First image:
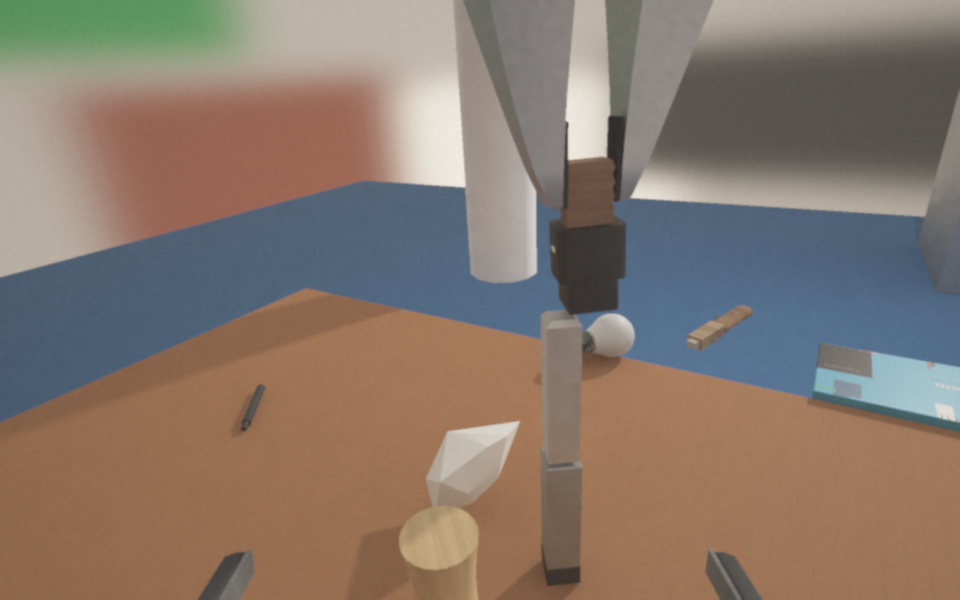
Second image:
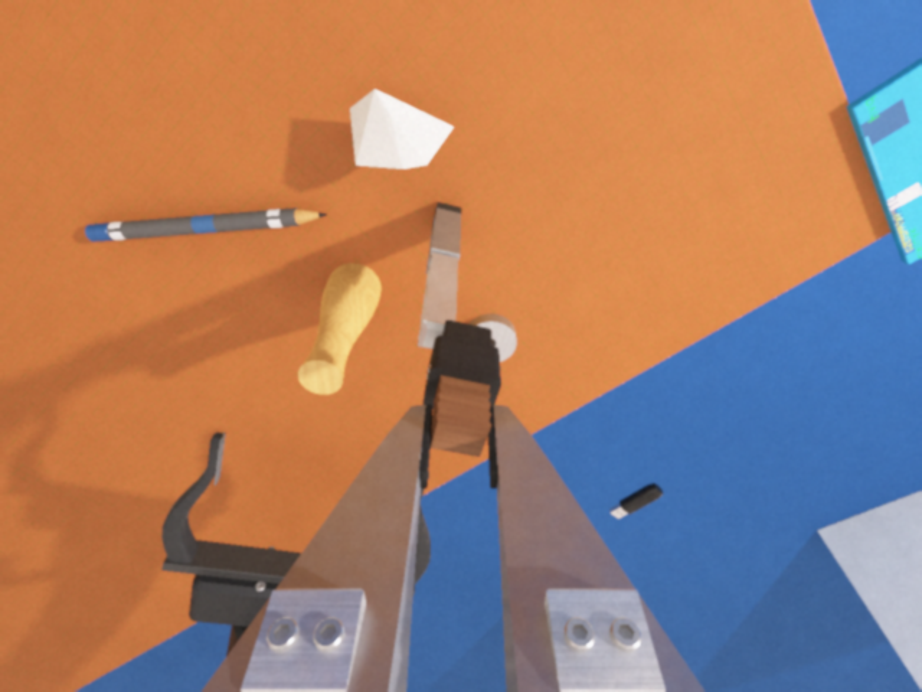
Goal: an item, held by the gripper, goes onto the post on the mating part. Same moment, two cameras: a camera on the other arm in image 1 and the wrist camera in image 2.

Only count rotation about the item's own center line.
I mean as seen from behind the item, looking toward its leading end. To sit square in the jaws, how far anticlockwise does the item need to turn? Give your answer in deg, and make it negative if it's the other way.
+13
